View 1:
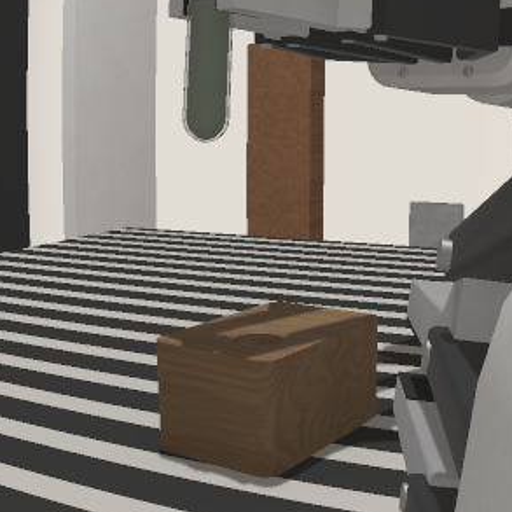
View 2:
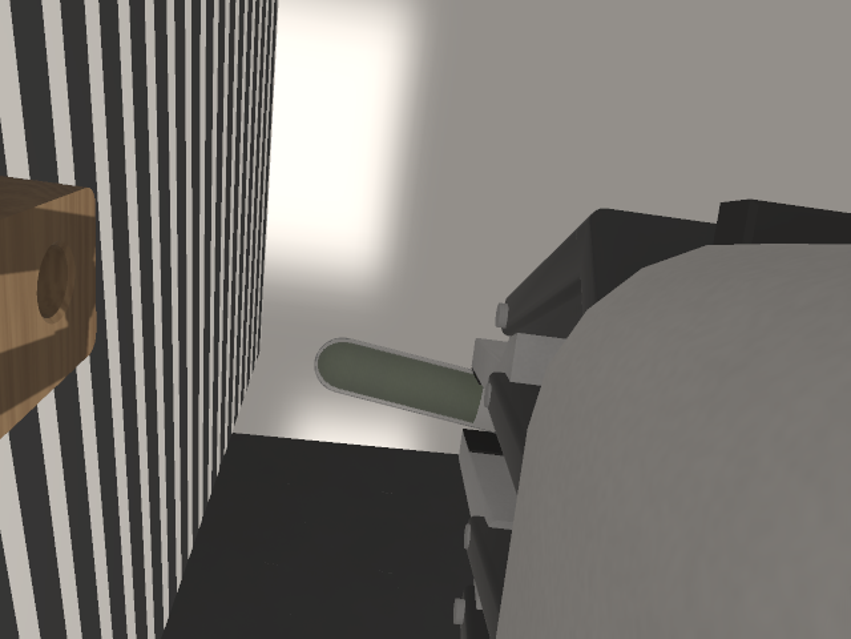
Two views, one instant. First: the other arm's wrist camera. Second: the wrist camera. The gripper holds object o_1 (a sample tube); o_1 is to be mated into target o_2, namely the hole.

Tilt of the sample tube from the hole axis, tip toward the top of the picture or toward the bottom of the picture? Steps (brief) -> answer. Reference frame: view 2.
Tip at x=315, y=358
30 mm back along its center line: x=426, y=386
If it were straight, that would be at x=428, y=370
The difference has a component of 15.4 px toward the bottom of the picture
At about 3.77 px/mm, that's 15.4 / 3.77 = 4.1 mm
Its rear end leans asin(4.1 / 30) = 8° that way, so its tip points toward the top of the picture
Final answer: up

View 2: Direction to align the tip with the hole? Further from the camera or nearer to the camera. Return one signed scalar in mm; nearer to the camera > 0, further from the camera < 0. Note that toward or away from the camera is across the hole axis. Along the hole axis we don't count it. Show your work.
View 2: tip at x=315, y=358, hole at x=57, y=282
View 1: tip at x=205, y=141, hole at x=258, y=336
Let g be the gap along the axis, d the offset away from view 2's camera, and s the offset downward in view 2
s ≈ 11.5 mm
In view 2 it looks 61.4 mm out along the axis: 0.92 g + 0.38 d - 0.01 s = 61.4
In view 1 it looks -16.5 mm across the axis (right is positive): -0.84 d - 0.54 s = -16.5
Solving: g = 61.8 mm, d = 12.2 mm
Final answer: 12.2

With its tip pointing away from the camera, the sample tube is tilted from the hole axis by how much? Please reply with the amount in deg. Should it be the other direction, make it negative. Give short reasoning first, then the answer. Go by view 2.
If it were straight, the sample tube would be seen about 87° from end-on
It's seen about 81° from end-on
Its rear end leans 87 - 81 = 6° nearer to the camera, so its tip points further from the camera
Final answer: 6

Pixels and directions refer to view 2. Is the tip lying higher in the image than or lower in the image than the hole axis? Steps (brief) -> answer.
Tip at x=315, y=358, hole at x=57, y=282
Gap along the axis ≈ 61.6 mm
Pushed straight in, it lands at x=71, y=331
Its miss has a component of 47.2 px toward the bottom of the picture
Scale that way ≈ 4.1 px/mm
Offset = 47.2 / 4.1 = 11.5 mm
Final answer: lower
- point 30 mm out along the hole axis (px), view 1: x=257, y=243
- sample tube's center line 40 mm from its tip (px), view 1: x=210, y=18
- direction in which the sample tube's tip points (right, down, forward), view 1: [-0.01, 1.00, -0.04]
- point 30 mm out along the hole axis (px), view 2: x=187, y=297
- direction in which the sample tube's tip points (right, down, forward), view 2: [-0.97, -0.25, 0.01]
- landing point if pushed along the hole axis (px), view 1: x=207, y=334

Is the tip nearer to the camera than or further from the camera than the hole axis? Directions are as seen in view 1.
further

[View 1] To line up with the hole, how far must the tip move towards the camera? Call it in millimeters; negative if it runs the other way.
3.6
